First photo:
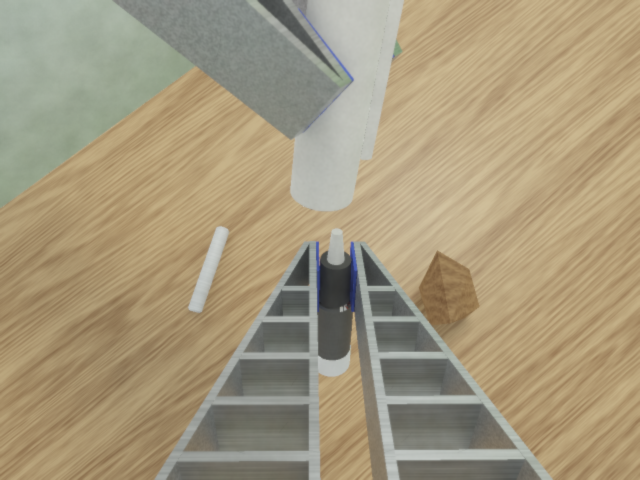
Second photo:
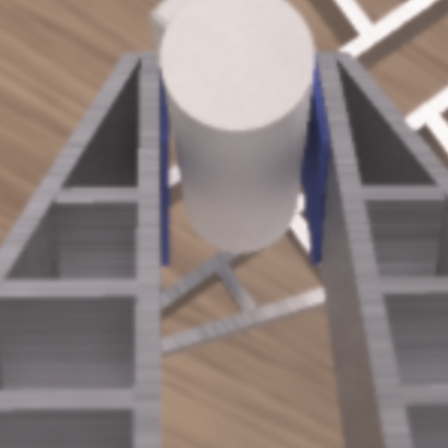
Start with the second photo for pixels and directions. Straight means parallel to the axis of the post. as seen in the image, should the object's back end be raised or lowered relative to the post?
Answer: it should be lowered.

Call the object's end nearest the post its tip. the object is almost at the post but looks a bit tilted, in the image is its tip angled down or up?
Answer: its tip is angled down.

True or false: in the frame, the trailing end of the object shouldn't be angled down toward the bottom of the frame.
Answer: False

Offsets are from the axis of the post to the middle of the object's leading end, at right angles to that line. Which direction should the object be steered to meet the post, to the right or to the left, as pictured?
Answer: It should be steered to the left.

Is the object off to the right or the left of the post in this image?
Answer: The right

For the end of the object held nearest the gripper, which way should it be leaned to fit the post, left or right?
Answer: right

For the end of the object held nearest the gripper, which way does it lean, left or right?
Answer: left

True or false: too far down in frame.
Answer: False

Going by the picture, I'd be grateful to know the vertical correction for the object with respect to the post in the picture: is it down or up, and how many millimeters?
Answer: Down, 6 mm
